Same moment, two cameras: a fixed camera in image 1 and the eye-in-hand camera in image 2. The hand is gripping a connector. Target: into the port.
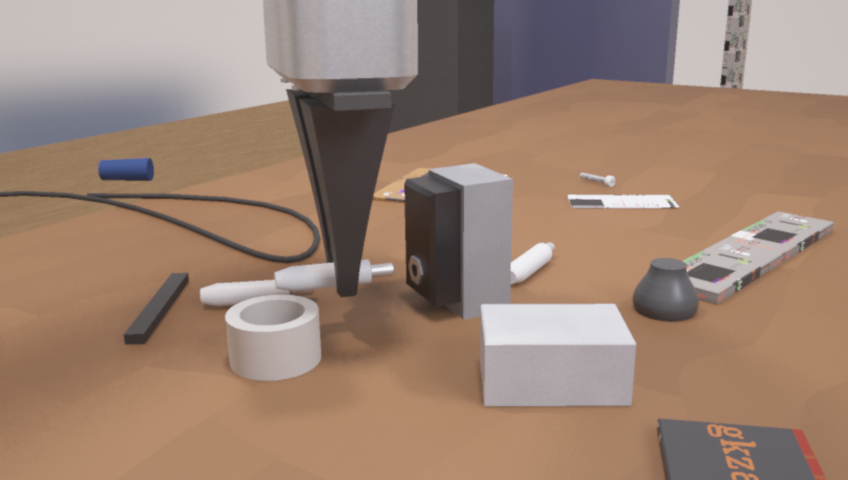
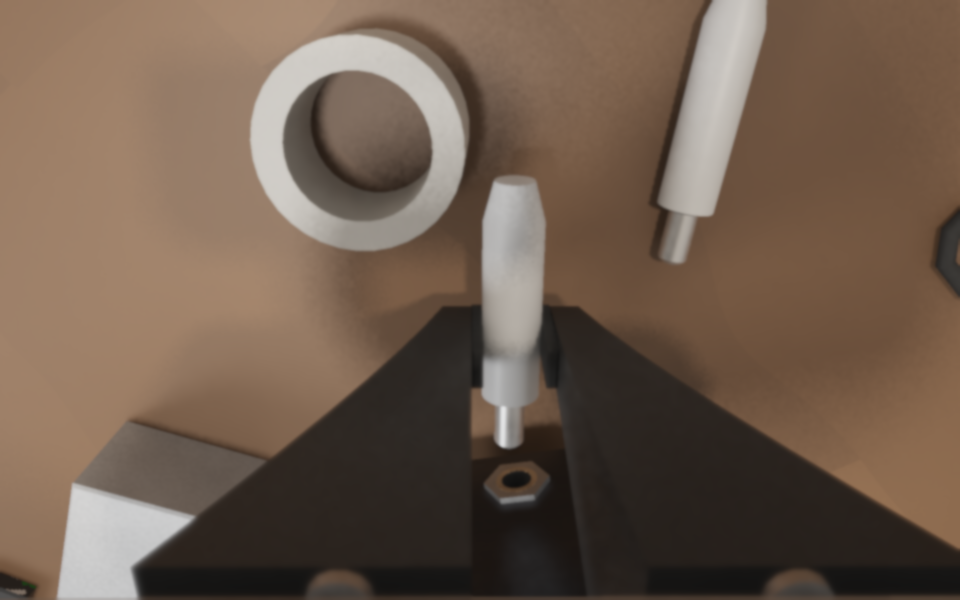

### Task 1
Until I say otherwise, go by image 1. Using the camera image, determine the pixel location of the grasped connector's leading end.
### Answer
[393, 269]

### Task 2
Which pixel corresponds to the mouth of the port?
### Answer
[414, 270]

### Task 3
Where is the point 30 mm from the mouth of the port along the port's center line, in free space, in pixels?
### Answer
[351, 281]

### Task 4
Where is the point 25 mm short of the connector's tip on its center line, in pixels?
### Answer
[336, 274]

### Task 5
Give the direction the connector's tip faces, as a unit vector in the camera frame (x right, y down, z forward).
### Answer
[0.96, -0.08, 0.27]

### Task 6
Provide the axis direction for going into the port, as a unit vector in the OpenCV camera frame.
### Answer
[0.90, -0.15, 0.41]

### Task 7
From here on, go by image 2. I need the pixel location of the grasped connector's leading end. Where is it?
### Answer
[508, 442]

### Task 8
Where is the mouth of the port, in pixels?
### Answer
[516, 479]

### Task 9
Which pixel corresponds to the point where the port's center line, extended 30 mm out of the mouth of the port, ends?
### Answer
[493, 345]

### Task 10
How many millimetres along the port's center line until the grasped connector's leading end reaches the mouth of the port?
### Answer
10 mm

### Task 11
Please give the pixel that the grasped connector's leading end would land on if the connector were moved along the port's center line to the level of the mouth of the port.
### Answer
[516, 486]

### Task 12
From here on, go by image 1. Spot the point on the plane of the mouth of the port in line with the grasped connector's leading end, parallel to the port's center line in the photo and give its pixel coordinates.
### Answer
[414, 265]

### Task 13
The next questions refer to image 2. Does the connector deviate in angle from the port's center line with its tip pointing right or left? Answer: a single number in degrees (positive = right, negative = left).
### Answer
-9.2

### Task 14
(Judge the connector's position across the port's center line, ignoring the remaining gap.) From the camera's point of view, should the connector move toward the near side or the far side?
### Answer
Toward the far side.

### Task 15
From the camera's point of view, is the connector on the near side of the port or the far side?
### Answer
The near side.

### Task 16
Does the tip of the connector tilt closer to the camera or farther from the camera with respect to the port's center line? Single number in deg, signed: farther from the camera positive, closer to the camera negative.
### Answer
+1.8

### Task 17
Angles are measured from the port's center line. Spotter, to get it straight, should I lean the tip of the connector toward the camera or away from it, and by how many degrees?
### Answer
Toward the camera, 1.8°

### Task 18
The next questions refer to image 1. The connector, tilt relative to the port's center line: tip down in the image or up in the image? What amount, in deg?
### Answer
4.5° down

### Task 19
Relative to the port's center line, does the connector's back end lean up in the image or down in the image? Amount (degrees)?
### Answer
4.5° up
